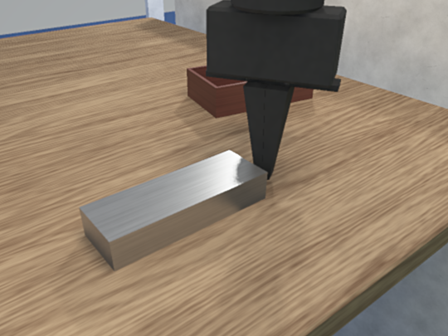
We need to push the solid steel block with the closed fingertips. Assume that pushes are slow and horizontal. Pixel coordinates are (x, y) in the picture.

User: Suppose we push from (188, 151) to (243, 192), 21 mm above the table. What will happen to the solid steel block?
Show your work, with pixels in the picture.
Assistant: In the picture, it goes mostly right.
The center of mass is at (180, 202). Projected to the push's height, it's at (179, 195).
The push's line passes above the center of mass.
Pushing right, above the center of mass, turns it clockwise.
Answer: It slides, and turns clockwise by about 40° (seen from above).
